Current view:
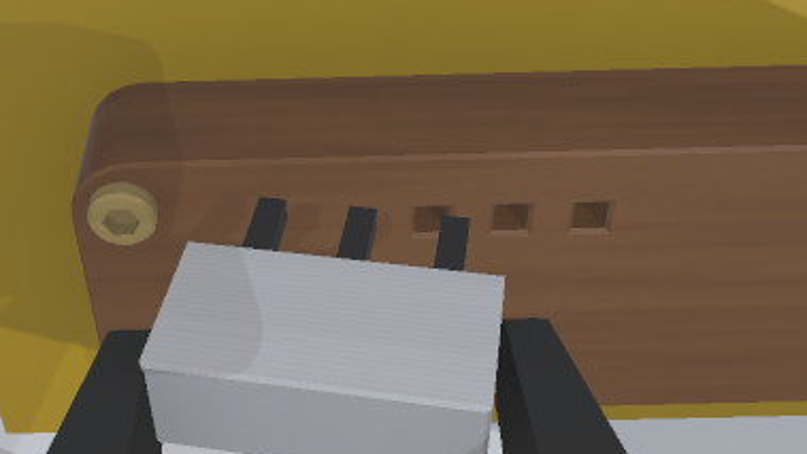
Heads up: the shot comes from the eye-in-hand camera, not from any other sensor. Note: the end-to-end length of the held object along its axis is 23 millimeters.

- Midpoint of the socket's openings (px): (511, 220)
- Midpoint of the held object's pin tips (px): (363, 217)
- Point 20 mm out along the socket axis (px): (544, 370)
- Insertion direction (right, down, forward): [-0.01, -0.66, 0.75]
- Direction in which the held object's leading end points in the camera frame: [0.19, -0.66, 0.73]
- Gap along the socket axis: 11.2 mm
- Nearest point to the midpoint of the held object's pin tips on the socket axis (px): (528, 298)
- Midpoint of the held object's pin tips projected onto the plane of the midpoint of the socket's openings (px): (357, 140)

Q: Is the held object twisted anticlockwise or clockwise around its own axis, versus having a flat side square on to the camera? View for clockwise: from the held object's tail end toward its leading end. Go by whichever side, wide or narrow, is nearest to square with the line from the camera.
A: Anticlockwise

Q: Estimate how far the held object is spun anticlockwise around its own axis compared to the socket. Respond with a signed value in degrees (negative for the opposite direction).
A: 0

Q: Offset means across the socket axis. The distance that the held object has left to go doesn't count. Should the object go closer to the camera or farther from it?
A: Farther

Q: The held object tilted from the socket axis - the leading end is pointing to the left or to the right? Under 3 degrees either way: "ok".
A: Right

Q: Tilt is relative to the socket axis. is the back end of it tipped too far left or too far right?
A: left
